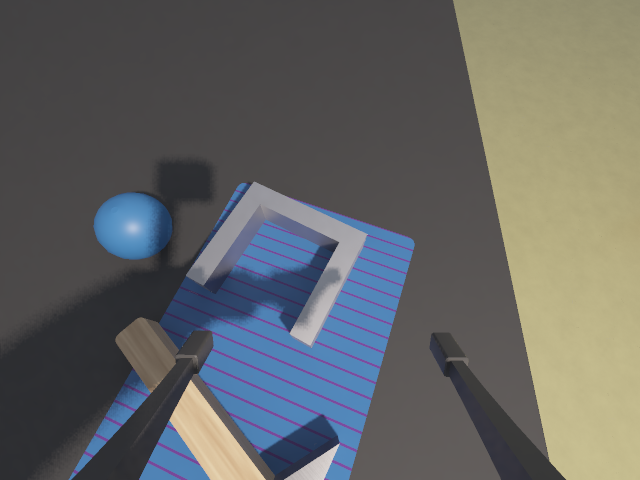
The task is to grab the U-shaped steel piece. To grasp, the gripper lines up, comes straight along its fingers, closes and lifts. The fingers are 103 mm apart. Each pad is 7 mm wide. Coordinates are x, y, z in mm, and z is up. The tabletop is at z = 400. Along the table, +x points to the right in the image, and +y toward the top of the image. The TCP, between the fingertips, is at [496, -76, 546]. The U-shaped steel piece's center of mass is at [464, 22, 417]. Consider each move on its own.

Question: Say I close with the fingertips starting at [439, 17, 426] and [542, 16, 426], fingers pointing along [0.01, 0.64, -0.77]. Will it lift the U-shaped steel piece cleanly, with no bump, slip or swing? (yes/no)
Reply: no

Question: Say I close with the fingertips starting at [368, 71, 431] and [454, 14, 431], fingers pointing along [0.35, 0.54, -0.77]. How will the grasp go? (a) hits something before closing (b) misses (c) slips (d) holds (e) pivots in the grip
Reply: c

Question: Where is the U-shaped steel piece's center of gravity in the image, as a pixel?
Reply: [287, 249]

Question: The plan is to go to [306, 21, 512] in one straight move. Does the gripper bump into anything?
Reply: No
